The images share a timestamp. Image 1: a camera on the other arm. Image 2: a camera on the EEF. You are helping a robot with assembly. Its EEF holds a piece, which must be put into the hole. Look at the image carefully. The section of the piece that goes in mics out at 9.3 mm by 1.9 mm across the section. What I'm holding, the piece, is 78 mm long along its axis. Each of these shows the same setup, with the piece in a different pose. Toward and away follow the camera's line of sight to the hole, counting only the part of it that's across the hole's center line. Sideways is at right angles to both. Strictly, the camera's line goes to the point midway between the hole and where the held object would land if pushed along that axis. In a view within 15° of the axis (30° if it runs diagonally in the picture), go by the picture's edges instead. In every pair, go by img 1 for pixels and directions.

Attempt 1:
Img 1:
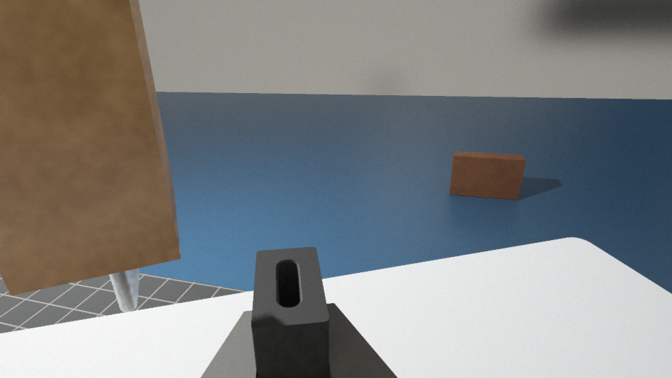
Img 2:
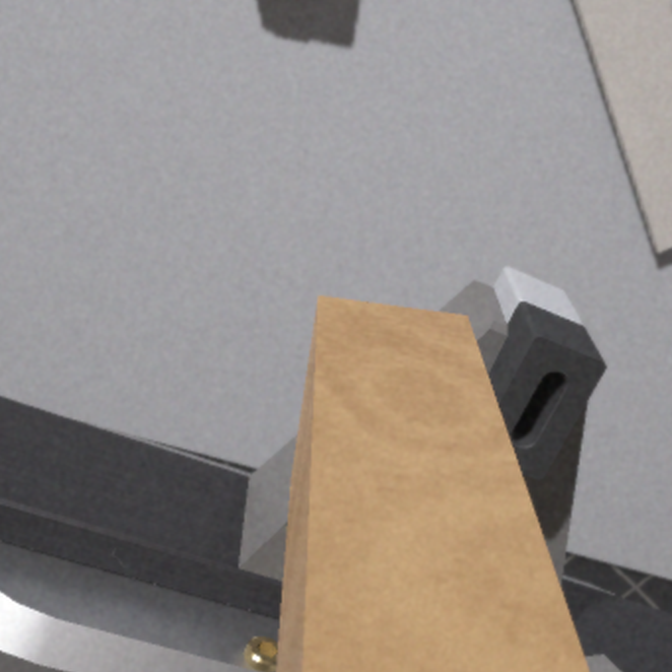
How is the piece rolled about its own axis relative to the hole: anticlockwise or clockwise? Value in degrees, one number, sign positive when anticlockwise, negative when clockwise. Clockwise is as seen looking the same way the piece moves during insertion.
15
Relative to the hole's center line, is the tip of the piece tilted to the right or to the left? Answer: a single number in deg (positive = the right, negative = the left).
1
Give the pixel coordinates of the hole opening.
x=288, y=281
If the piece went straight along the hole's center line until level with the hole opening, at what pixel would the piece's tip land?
x=133, y=297
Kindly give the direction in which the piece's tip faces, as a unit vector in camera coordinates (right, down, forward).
[0.01, 0.91, 0.42]

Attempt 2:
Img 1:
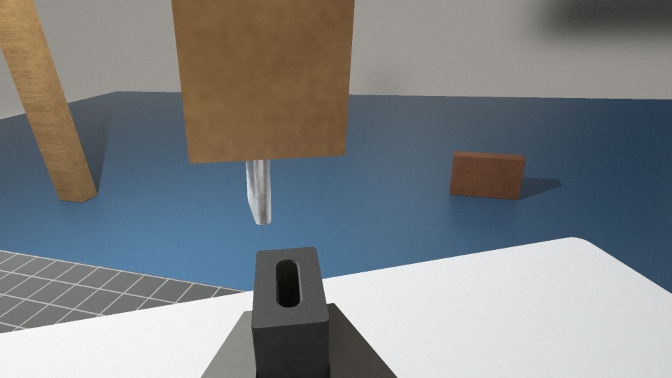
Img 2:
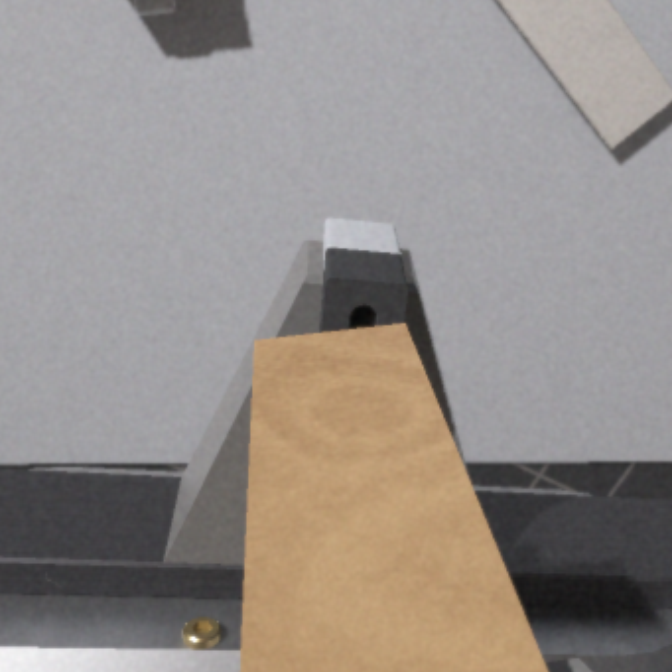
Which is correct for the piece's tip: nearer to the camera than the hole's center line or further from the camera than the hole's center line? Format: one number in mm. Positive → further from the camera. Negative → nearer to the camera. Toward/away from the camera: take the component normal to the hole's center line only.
0.0
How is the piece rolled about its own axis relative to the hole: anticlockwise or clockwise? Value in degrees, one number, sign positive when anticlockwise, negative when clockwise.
11
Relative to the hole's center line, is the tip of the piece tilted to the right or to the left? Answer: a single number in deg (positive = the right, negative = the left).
-3
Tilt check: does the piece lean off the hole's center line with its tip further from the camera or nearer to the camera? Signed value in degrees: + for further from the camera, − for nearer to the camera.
-4
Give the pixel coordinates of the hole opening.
x=288, y=281
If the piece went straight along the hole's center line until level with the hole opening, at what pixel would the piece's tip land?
x=265, y=283
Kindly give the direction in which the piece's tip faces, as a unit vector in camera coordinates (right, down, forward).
[-0.03, 0.94, 0.35]
